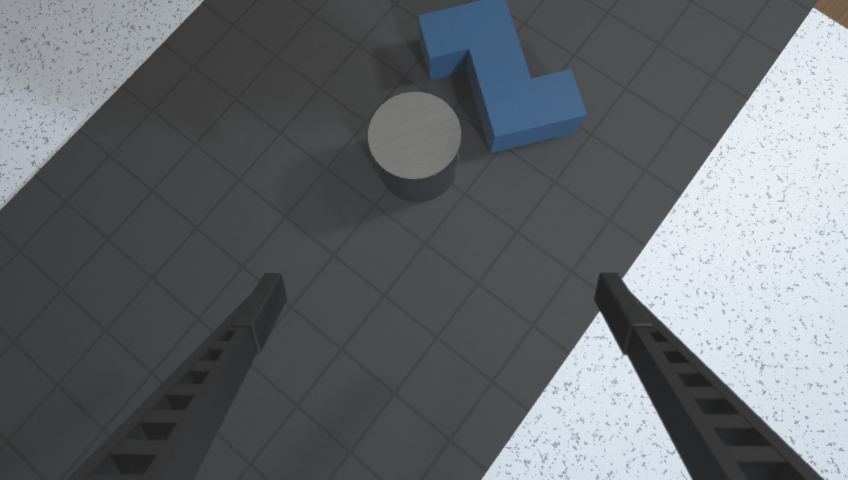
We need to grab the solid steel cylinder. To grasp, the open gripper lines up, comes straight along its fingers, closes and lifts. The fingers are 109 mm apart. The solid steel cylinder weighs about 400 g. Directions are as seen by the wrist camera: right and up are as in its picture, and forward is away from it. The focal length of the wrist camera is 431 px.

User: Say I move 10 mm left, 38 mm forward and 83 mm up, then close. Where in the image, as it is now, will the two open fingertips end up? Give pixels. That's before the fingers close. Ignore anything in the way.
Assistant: (290, 90) and (537, 85)

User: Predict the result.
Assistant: The fingers miss it, and close on air.
